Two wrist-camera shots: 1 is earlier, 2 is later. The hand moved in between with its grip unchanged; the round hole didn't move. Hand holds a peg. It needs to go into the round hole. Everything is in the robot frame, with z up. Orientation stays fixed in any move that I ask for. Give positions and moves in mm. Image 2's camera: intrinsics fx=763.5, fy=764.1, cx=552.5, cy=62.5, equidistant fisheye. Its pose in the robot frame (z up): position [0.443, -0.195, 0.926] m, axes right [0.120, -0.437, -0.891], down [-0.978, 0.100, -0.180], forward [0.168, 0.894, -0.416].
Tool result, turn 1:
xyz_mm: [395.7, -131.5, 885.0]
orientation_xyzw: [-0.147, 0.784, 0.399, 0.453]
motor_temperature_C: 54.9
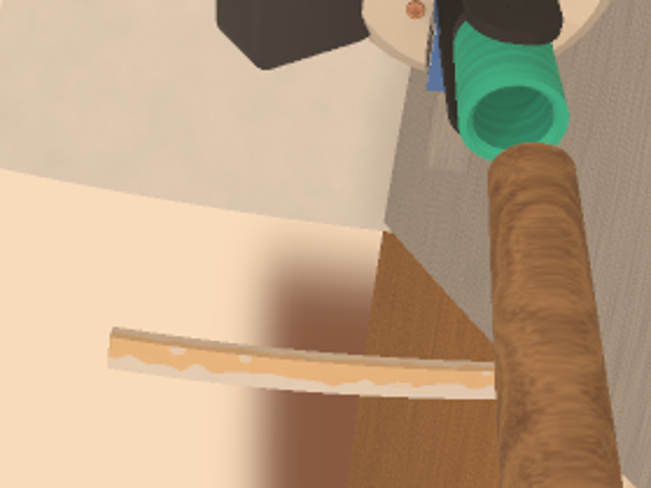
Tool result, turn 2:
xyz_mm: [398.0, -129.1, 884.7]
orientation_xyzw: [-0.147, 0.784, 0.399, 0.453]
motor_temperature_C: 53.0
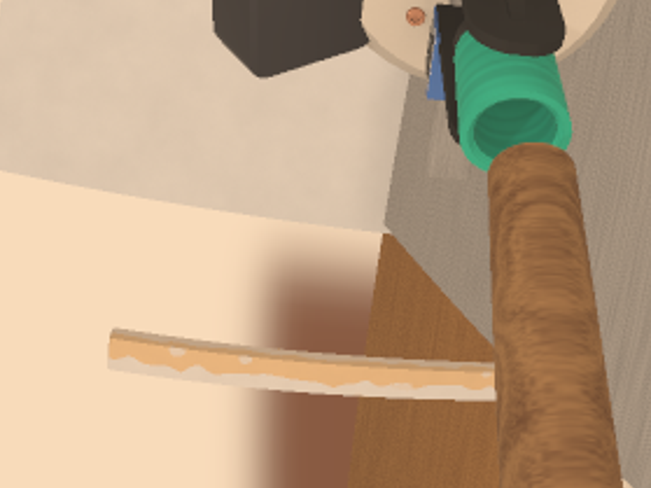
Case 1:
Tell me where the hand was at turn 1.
[395.7, -131.5, 885.0]

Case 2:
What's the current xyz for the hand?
[398.0, -129.1, 884.7]

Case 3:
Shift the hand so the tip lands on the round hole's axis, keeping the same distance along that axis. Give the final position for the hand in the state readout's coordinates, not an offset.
[396.8, -127.9, 885.5]

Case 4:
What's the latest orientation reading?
[-0.147, 0.784, 0.399, 0.453]
